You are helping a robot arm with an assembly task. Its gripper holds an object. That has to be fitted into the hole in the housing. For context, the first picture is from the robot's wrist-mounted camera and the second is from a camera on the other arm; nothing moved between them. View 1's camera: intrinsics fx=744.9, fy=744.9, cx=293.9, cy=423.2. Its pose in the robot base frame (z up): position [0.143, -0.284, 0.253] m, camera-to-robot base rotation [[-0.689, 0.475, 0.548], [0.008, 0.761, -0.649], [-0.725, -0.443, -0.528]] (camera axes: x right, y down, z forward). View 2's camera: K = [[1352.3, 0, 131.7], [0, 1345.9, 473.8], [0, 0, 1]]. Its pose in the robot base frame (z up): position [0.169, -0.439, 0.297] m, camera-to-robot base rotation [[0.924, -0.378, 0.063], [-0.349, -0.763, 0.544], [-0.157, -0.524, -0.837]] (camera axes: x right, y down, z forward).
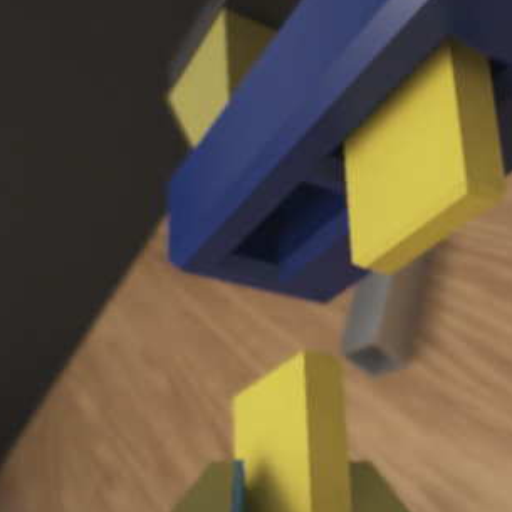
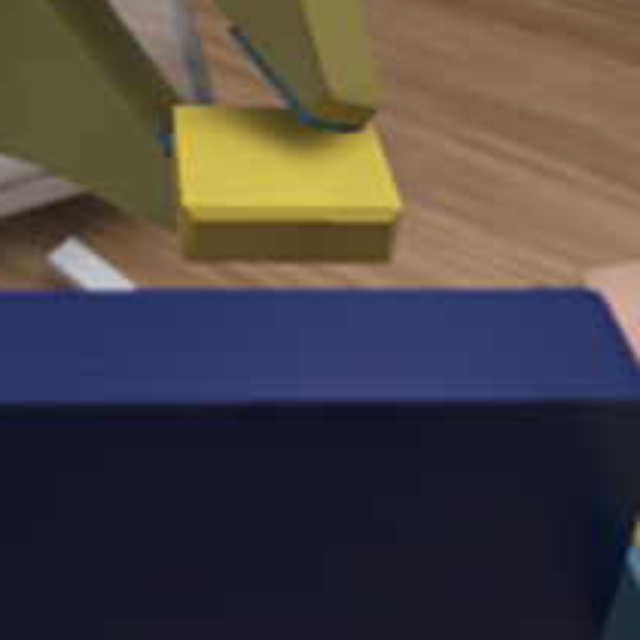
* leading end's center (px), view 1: (284, 374)
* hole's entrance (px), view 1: (291, 238)
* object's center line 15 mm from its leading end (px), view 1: (288, 477)
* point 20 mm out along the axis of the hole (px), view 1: (296, 359)
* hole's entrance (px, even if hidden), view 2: (333, 414)
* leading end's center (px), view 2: (290, 240)
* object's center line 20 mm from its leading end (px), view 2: (270, 144)
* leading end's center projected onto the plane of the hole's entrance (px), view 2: (322, 385)
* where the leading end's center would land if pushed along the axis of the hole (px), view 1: (278, 230)
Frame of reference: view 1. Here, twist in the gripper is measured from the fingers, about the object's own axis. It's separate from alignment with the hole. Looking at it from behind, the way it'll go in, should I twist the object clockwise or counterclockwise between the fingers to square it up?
counterclockwise
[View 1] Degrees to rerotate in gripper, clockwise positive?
-30°
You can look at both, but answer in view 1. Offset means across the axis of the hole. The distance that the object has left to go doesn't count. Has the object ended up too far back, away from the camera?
No
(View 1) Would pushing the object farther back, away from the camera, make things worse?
No
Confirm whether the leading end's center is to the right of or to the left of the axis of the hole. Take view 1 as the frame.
left
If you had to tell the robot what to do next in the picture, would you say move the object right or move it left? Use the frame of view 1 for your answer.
I'd say move it right.
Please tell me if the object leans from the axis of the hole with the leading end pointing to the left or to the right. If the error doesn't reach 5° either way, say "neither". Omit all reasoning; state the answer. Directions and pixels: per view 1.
neither
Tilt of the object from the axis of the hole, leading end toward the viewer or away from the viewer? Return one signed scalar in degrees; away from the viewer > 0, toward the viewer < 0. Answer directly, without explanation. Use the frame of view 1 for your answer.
0
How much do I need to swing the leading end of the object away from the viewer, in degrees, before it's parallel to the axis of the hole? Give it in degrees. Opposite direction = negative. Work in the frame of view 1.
0
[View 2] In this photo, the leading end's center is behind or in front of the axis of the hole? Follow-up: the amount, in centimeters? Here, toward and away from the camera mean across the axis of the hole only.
in front, 0.3 cm
